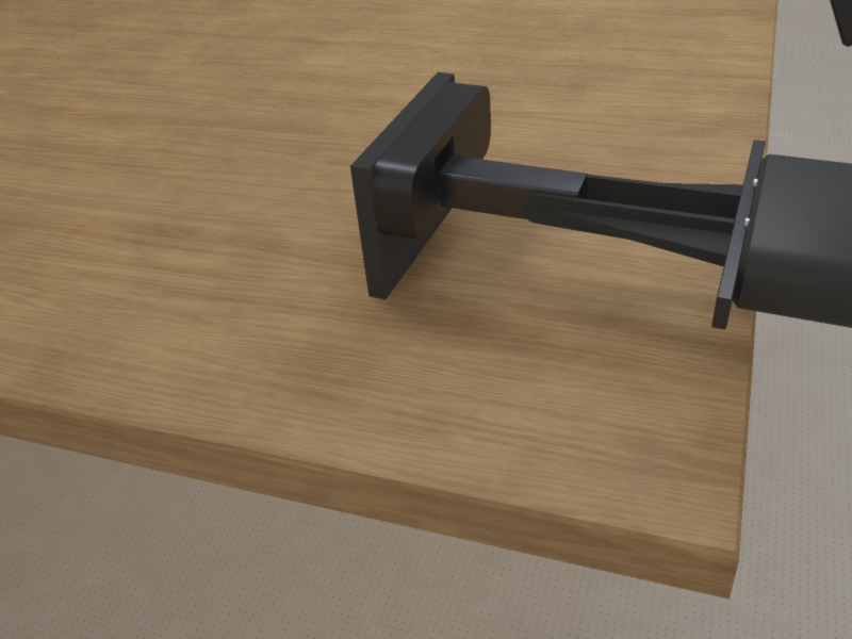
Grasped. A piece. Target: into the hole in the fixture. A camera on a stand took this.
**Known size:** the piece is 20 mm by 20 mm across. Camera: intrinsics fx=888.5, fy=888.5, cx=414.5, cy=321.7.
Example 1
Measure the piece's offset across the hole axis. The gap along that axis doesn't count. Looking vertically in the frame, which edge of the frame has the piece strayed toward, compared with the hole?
The bottom edge
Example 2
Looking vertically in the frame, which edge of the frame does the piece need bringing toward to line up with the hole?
The top edge
